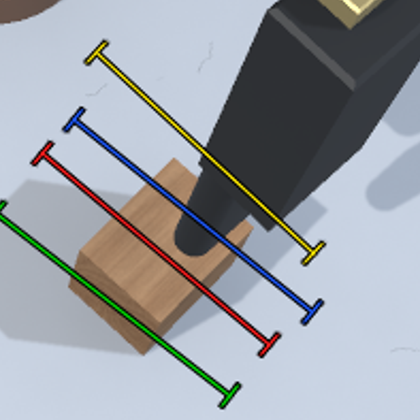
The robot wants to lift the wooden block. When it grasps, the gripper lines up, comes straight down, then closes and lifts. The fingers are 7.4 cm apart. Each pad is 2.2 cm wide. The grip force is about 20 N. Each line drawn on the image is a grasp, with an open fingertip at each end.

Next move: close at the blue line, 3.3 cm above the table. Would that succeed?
No.
